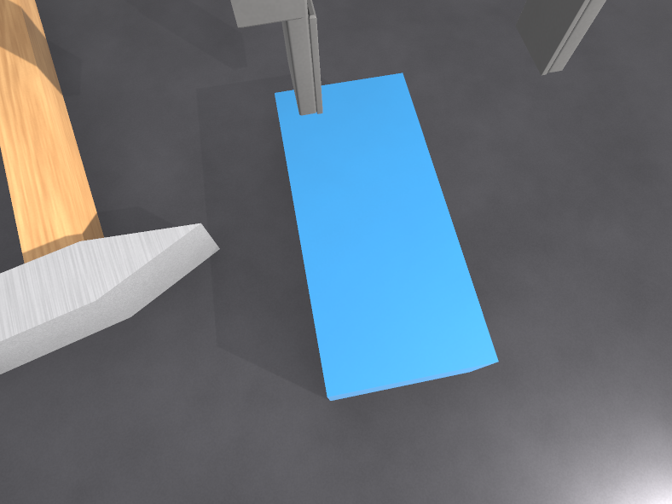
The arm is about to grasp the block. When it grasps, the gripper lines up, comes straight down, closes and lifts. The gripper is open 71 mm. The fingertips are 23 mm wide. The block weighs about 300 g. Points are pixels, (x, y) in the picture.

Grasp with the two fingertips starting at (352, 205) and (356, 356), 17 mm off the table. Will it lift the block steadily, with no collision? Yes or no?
No
